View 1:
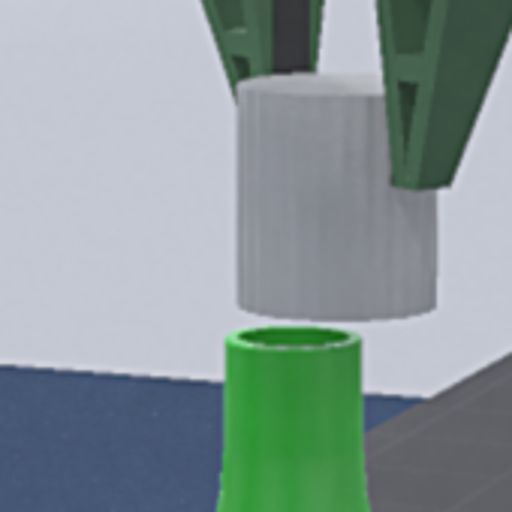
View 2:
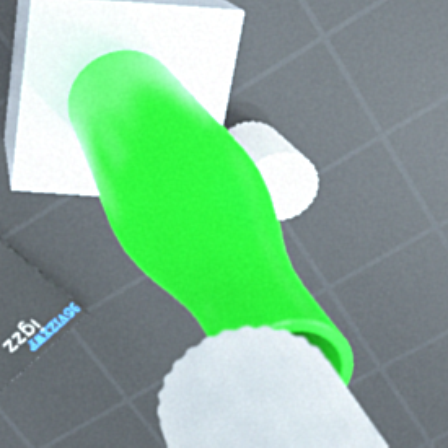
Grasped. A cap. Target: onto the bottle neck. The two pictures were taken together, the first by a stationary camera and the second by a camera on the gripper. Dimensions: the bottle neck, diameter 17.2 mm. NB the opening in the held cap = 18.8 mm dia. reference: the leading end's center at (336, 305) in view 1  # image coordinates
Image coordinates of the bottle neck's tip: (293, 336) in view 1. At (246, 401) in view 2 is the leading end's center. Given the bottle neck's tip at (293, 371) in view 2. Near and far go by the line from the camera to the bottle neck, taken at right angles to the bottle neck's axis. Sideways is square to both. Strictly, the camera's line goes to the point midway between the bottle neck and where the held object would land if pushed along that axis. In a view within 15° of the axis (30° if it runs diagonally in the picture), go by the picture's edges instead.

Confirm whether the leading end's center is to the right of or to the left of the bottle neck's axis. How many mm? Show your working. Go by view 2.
Leading end at (246, 401), bottle neck at (293, 371)
Gap along the axis ≈ 5.2 mm
Pushed straight on, it lands at (232, 374)
Its miss has a component of 54.3 px left
Scale that way ≈ 7.06 px/mm
Offset = 54.3 / 7.06 = 7.7 mm
=> Left, 7.7 mm
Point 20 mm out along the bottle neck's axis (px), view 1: (293, 175)
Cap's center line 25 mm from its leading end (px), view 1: (338, 99)
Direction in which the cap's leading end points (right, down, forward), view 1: [0.01, 0.99, 0.17]
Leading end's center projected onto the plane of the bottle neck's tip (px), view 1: (336, 347)

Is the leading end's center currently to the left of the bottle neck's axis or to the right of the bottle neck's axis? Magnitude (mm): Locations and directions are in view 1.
Right, 5.2 mm

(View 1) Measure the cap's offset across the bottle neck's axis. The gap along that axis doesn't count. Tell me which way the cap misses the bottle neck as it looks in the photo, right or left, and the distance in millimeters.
Right, 5.2 millimeters
